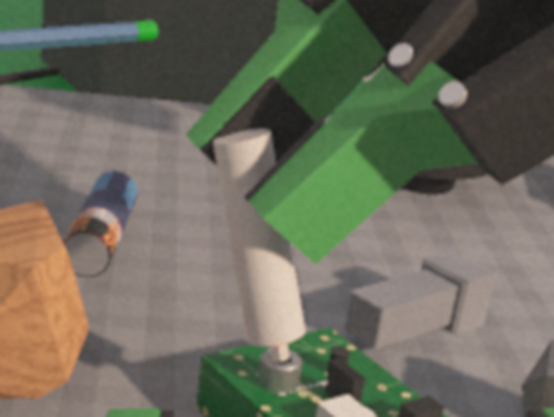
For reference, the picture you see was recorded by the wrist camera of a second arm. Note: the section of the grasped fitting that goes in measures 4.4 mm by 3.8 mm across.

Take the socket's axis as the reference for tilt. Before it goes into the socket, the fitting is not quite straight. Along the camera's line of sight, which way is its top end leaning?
Away from the camera
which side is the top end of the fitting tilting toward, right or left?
left
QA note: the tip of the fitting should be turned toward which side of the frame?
Left
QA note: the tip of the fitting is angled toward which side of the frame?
Right
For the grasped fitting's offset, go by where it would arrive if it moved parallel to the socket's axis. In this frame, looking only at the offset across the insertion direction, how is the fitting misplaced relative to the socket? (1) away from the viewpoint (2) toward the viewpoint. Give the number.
2
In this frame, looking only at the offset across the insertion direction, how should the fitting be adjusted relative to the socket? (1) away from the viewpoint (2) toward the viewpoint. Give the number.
1
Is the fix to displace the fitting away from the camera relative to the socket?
Yes
